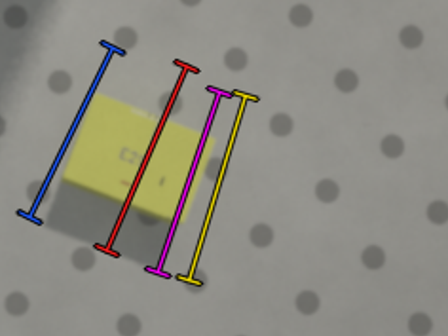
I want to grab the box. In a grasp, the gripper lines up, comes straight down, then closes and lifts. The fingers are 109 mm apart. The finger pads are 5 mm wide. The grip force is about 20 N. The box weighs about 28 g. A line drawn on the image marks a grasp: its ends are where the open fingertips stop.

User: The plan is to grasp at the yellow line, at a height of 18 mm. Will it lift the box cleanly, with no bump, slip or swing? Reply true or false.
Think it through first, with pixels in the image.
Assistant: Open fingertips: (189, 280) and (245, 95)
Way in: clear.
Between the pads: nothing. They close 9 mm to the side of it.
Answer: false
